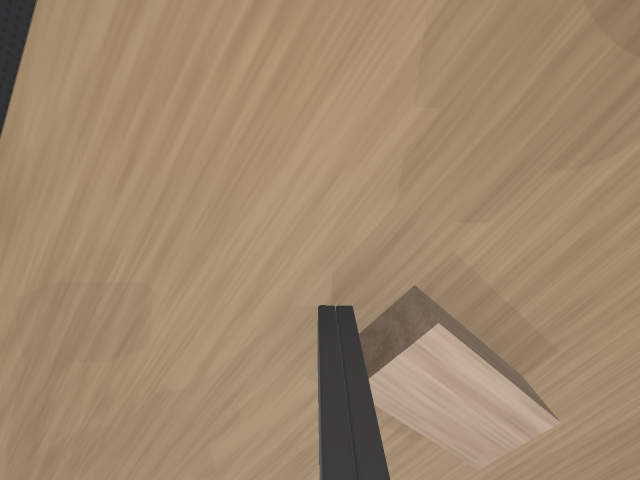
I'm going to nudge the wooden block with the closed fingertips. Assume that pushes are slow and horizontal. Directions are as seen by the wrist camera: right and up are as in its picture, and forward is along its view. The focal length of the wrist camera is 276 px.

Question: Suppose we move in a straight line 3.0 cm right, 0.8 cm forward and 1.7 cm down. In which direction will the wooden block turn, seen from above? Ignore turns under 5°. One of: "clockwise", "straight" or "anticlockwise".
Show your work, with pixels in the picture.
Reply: The push goes from [334, 321] to [399, 354].
In the picture, it goes mostly right.
The center of mass is at [448, 381]. Projected to the push's height, it's at [446, 377].
The push's line passes through the center of mass.
Pushing right, through the center of mass, slides it with almost no turn.
Answer: straight
